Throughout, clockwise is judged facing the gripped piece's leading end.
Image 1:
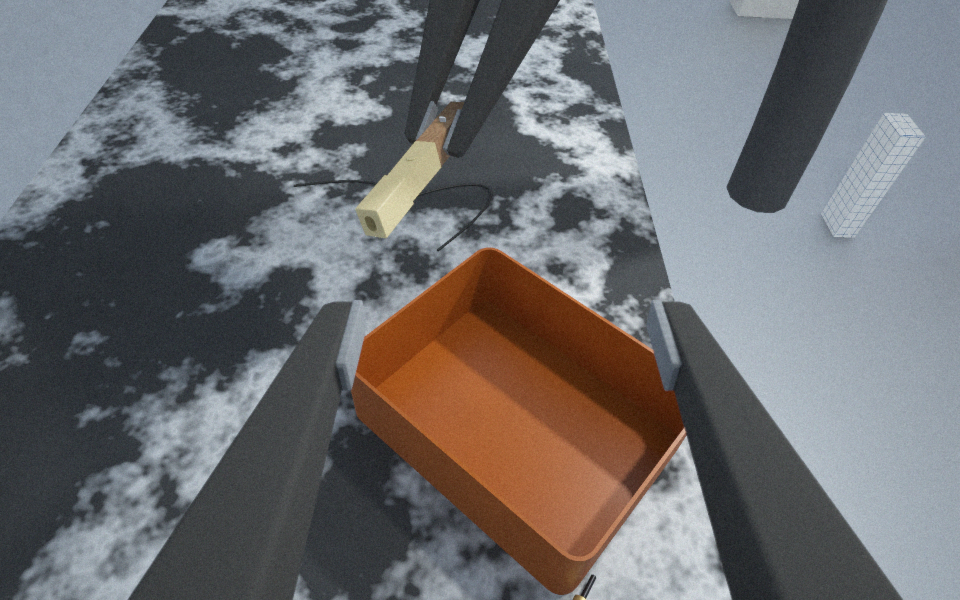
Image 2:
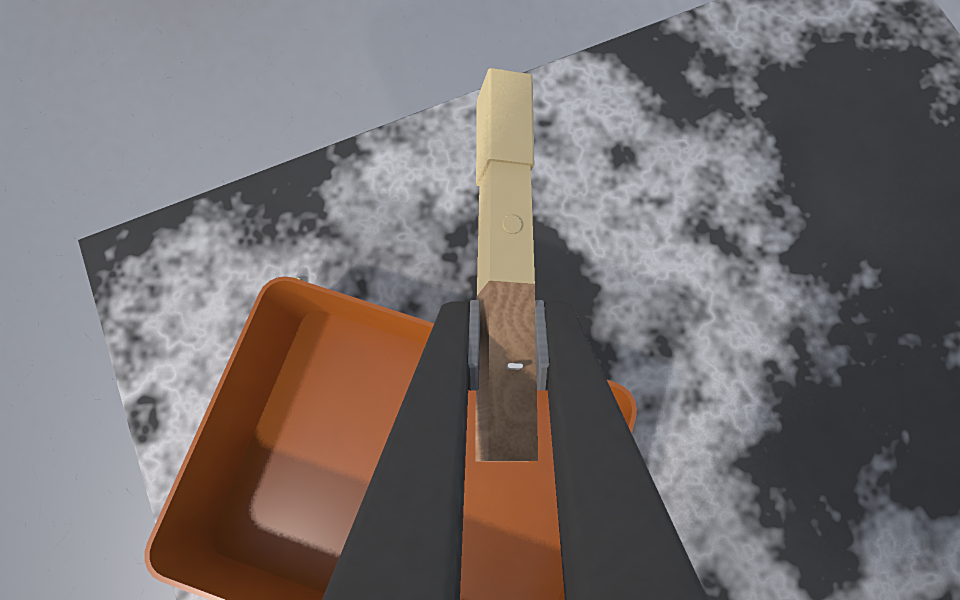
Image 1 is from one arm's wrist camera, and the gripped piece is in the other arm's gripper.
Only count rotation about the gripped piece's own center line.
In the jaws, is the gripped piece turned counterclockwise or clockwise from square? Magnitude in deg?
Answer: 14° counterclockwise
